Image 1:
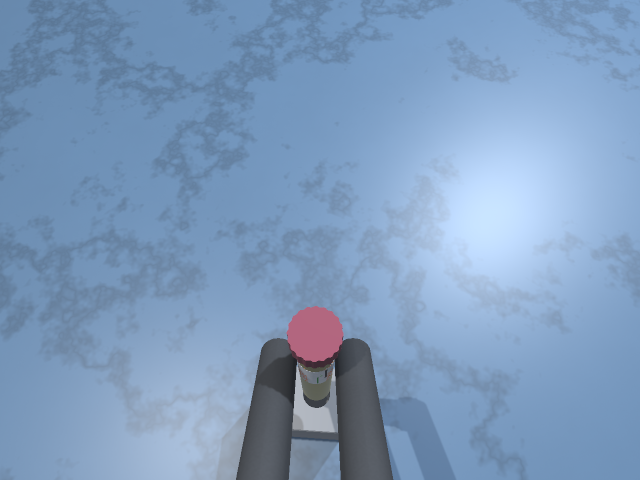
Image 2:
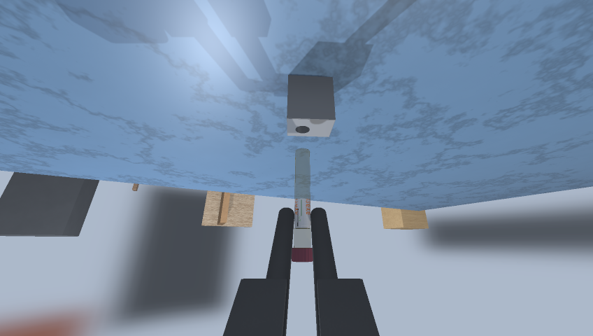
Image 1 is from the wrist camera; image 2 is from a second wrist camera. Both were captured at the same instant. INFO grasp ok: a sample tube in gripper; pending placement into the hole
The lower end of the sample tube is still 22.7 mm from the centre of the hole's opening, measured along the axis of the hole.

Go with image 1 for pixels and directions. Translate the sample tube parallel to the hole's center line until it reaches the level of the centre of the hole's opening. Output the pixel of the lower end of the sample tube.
(316, 393)
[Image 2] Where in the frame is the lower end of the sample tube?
(302, 150)
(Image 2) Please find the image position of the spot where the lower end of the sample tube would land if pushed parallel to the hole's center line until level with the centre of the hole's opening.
(302, 129)
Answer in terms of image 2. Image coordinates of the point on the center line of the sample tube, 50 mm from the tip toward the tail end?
(302, 204)
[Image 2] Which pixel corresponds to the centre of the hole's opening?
(302, 129)
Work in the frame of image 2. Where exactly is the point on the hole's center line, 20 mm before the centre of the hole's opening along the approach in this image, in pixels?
(302, 148)
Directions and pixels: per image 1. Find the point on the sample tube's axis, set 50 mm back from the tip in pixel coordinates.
(315, 364)
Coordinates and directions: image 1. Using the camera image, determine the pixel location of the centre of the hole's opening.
(316, 393)
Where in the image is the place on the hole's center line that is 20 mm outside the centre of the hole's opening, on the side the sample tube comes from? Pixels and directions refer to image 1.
(316, 387)
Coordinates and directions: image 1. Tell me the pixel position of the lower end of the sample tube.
(316, 385)
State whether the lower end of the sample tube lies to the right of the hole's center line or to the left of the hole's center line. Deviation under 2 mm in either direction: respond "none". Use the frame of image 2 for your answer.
none
